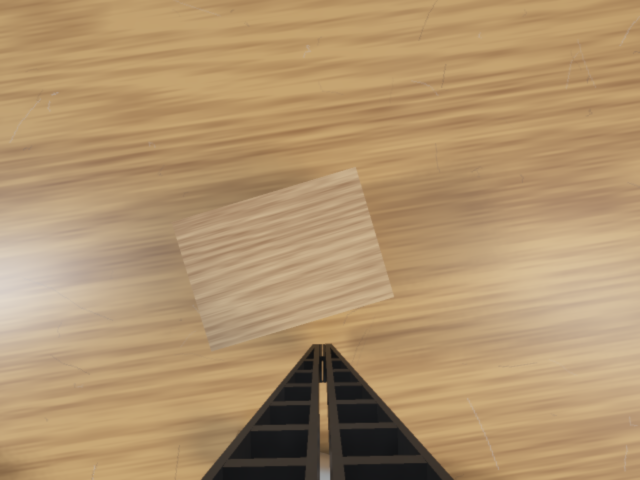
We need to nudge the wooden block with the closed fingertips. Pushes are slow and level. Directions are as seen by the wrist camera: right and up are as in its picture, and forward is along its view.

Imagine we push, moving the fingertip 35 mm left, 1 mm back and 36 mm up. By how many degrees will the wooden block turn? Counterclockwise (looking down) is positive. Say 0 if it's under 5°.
-31

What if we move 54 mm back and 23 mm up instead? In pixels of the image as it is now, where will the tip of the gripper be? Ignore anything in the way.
(323, 347)

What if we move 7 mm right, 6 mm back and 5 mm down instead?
(336, 371)
